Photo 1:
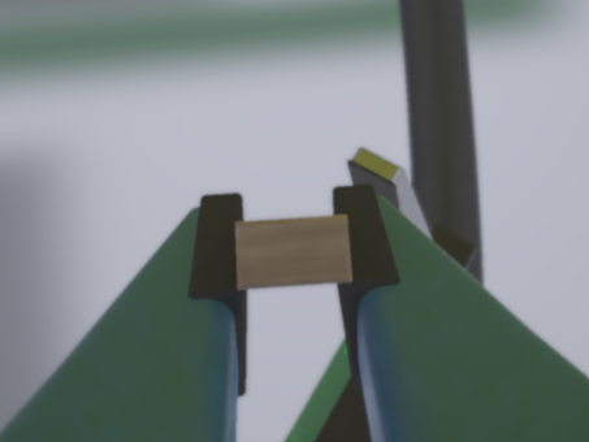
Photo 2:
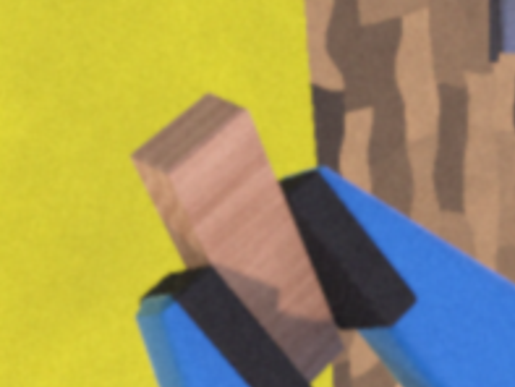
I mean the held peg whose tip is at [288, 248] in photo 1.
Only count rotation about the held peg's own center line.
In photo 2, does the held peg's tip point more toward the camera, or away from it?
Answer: toward
